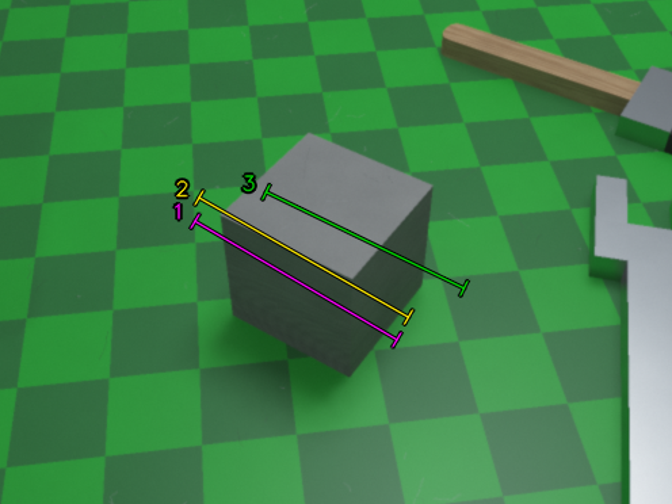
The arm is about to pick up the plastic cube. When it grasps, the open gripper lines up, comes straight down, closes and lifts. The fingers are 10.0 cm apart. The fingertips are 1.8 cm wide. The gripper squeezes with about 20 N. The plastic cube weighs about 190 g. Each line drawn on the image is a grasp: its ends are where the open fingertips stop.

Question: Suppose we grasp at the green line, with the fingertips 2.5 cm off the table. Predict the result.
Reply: It's held firmly, and lifts cleanly.
